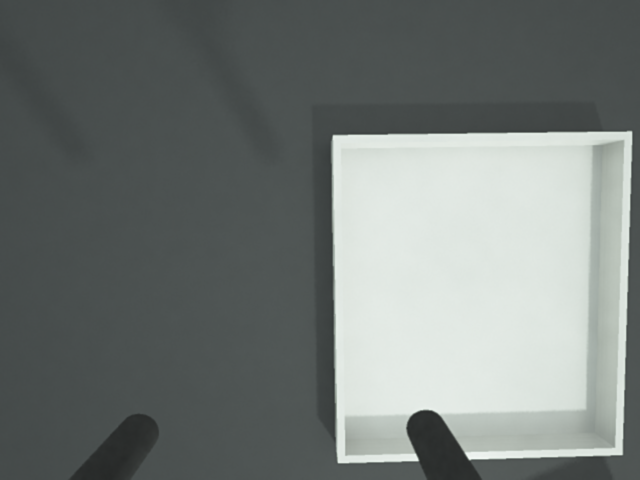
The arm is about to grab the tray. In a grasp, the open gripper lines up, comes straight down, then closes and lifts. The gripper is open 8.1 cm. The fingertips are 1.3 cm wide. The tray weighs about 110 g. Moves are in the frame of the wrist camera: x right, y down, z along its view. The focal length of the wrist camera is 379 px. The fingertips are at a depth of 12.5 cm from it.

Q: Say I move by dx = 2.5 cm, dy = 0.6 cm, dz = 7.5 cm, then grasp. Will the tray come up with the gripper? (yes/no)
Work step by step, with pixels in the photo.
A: Open fingertips: (266, 371) and (419, 369)
Their height above the table: 2.2 cm
Way in: clear.
Between the pads: nothing. They close 0.4 cm short of it.
Answer: no

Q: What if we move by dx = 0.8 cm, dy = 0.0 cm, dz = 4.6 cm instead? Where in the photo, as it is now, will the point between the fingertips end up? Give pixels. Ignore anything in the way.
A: (311, 378)

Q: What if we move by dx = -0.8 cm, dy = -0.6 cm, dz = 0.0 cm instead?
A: (260, 410)

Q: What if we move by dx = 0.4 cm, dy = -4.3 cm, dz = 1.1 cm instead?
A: (298, 295)

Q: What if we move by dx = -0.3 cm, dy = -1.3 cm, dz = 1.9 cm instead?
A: (279, 370)
